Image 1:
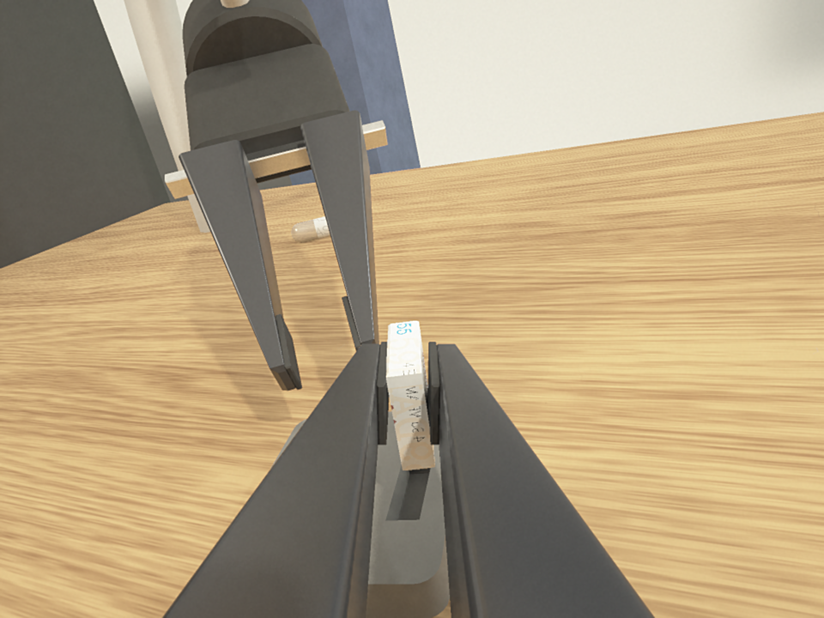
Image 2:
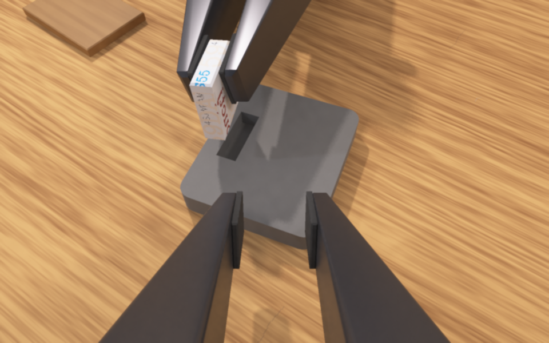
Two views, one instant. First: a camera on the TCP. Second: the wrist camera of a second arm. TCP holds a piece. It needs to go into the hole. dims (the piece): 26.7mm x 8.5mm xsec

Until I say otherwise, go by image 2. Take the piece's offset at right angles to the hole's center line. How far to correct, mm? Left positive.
-5.2 mm
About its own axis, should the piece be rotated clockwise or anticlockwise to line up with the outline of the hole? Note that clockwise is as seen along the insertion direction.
Clockwise
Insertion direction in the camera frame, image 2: [0.01, 0.56, 0.83]
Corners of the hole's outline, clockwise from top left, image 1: (404, 454), (434, 452), (419, 519), (385, 520)
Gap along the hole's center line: 13.9 mm
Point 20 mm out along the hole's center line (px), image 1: (396, 427)
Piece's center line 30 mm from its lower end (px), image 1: (403, 346)
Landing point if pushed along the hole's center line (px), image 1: (427, 476)
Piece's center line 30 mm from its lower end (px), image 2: (210, 61)
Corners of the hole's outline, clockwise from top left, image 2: (241, 111), (259, 116), (235, 161), (216, 155)
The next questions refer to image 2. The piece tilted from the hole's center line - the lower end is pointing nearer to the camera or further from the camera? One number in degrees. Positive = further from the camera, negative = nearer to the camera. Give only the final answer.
-4
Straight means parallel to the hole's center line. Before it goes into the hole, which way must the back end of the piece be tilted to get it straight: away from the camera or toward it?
The back end must be tilted 4° toward the camera.
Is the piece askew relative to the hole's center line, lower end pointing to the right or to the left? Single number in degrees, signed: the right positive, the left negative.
3
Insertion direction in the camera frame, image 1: [0.21, 0.89, 0.40]
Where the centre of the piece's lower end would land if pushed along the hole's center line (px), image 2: (227, 137)
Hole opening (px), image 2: (238, 135)
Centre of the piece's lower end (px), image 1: (418, 438)
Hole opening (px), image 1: (411, 484)
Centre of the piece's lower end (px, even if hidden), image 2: (223, 117)
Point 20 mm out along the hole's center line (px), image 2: (234, 105)
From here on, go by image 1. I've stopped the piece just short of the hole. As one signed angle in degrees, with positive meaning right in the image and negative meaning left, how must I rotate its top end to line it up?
-4°
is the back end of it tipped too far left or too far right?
right
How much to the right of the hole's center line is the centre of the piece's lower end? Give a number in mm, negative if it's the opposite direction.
5.1
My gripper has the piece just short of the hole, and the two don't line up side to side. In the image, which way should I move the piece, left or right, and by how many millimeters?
Left, 5.1 mm
